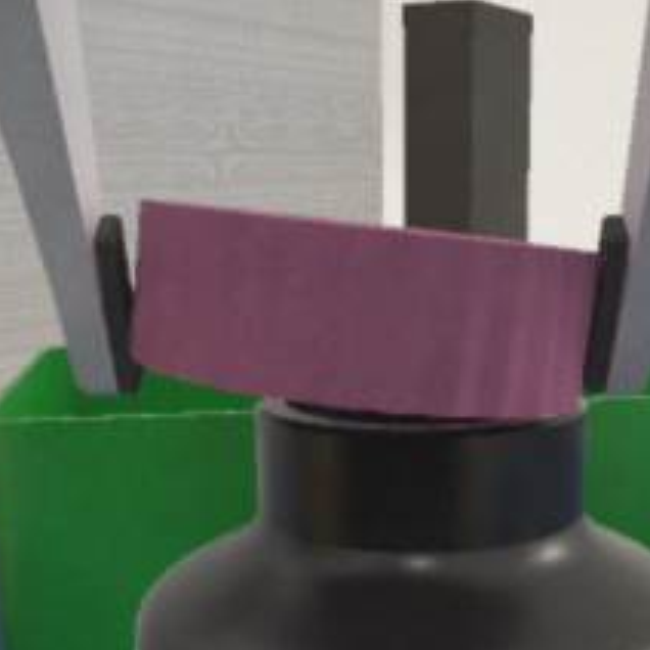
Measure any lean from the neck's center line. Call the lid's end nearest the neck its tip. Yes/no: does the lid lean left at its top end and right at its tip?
no
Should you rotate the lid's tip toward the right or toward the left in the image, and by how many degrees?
Toward the right, 7°
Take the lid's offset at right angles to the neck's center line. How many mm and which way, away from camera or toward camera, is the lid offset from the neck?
12 mm toward the camera.
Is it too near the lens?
Yes
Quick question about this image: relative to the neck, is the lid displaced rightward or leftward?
It's displaced leftward.
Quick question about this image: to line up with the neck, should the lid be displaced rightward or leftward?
It should be displaced rightward.
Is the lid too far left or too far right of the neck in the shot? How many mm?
Left, 6 mm
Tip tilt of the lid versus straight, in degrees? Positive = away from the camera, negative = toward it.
-2°
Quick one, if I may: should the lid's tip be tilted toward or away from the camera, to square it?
Away
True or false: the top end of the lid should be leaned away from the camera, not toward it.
False
